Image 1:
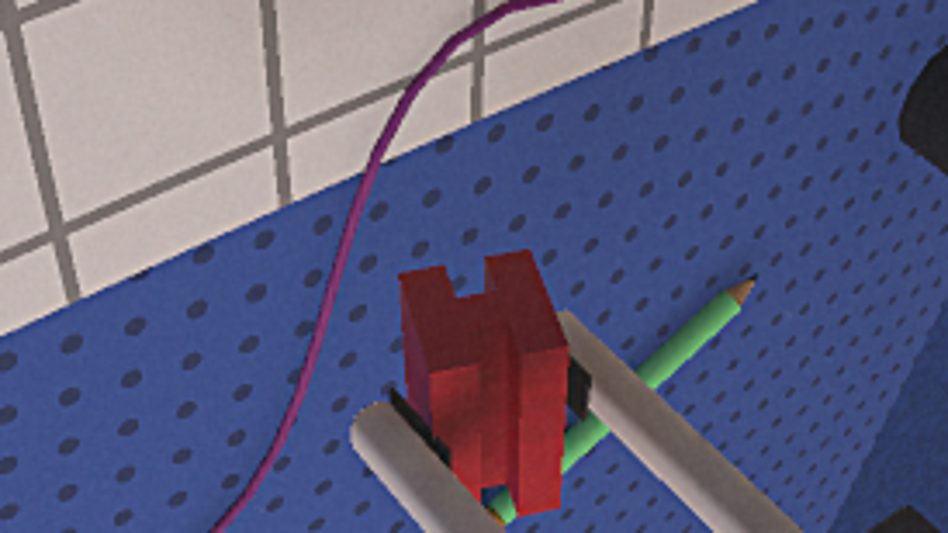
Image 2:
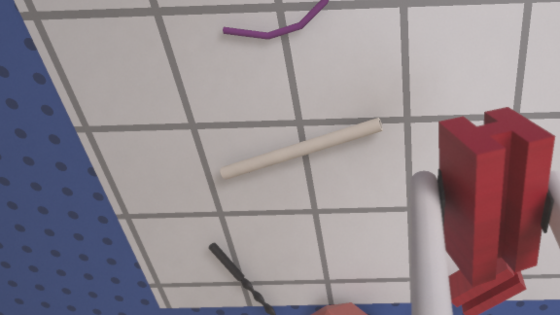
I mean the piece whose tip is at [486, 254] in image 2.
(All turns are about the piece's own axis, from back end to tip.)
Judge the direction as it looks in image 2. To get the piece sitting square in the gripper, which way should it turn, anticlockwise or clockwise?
Clockwise
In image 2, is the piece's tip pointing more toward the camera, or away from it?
Away
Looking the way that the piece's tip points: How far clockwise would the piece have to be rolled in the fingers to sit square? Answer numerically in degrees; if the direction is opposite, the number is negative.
21
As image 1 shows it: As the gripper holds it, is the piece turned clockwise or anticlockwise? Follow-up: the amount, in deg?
21° clockwise
